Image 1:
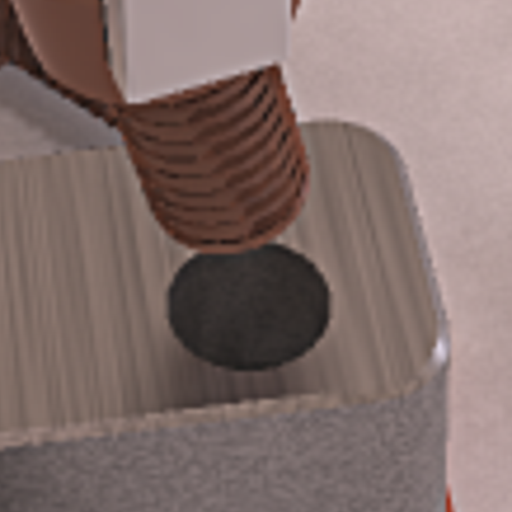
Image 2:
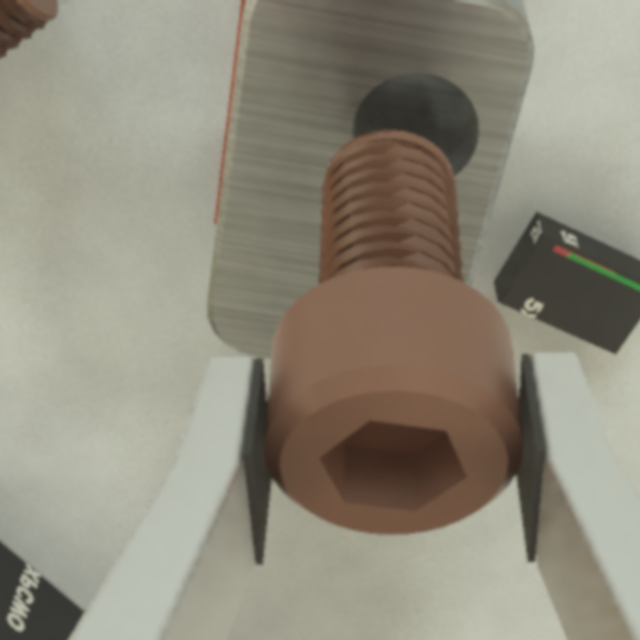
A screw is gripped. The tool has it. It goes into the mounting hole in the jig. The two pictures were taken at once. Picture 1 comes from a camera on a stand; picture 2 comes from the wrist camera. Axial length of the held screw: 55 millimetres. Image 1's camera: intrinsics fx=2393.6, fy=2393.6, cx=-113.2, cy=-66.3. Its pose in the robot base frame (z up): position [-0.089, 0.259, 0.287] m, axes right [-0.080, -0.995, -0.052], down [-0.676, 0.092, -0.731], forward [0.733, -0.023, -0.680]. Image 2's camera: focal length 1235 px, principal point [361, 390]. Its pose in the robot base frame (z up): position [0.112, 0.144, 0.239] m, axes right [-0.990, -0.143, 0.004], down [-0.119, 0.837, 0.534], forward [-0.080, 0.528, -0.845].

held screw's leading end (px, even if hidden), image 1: [230, 190]
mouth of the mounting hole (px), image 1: [248, 303]
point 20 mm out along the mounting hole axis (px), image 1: [241, 198]
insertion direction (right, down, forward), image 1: [0.14, 0.72, 0.68]
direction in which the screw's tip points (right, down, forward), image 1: [0.30, 0.66, 0.68]
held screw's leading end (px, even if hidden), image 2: [388, 182]
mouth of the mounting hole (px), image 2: [415, 132]
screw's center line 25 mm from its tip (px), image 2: [390, 297]
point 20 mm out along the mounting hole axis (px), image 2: [418, 193]
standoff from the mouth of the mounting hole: 16.6 mm
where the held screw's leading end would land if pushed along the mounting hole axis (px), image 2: [388, 132]
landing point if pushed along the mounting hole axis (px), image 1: [236, 277]

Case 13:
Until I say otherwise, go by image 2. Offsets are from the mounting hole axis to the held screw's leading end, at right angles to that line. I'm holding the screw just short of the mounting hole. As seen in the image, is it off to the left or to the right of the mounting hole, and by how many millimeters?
To the left, 4.4 mm

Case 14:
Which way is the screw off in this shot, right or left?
It's off to the left.

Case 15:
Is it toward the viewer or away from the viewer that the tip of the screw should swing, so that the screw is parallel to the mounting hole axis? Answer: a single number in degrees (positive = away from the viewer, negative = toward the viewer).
10
